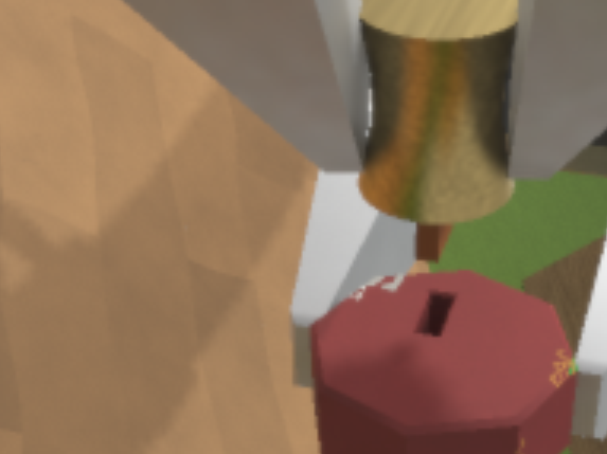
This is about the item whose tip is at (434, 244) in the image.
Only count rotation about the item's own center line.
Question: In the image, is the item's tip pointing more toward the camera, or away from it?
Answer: away

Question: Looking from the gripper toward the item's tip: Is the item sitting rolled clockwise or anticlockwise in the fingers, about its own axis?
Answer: clockwise

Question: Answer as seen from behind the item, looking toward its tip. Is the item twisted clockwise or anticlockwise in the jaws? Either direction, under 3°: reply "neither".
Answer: clockwise
